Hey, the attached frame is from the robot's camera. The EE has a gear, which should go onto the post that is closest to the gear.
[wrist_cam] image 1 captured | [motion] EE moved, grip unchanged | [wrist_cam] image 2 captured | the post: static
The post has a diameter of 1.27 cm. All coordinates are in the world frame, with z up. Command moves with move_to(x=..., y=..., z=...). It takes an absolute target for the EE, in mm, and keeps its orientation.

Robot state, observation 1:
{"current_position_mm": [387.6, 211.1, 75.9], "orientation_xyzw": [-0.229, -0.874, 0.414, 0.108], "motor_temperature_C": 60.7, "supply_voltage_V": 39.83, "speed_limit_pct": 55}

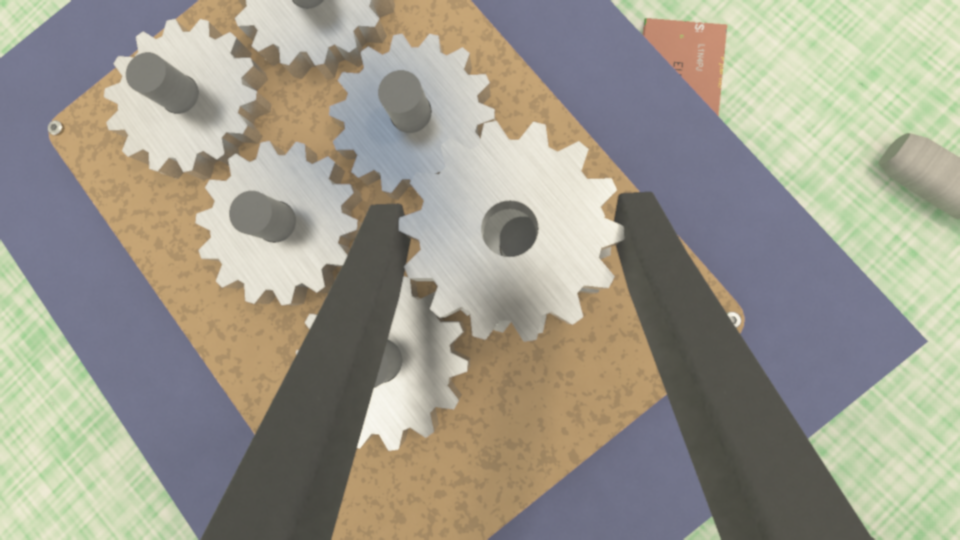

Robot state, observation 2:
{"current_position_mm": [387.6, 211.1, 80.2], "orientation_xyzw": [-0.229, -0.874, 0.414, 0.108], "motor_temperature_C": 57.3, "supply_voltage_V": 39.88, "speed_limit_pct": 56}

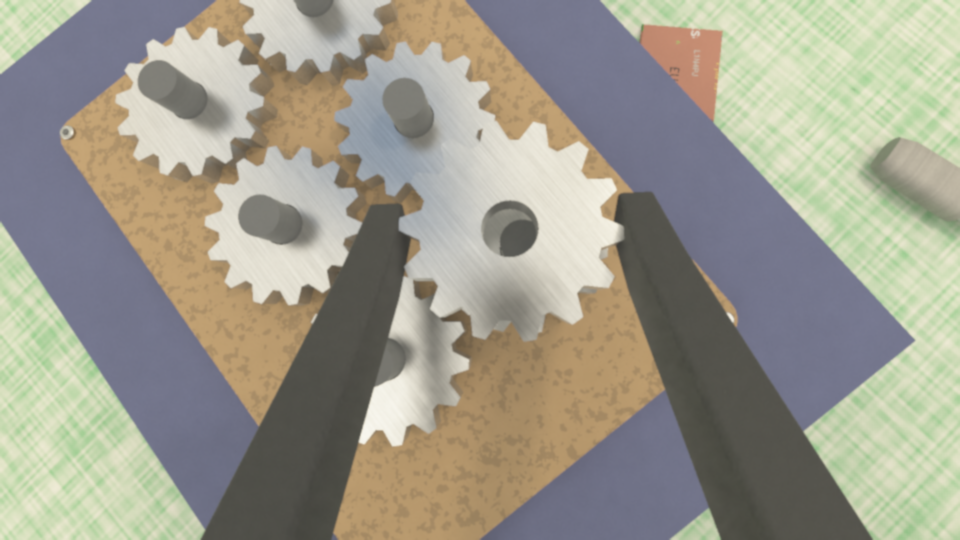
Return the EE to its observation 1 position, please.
move_to(x=387.6, y=211.1, z=75.9)
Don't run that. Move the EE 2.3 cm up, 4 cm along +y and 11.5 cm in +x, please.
move_to(x=502.6, y=251.1, z=103.2)
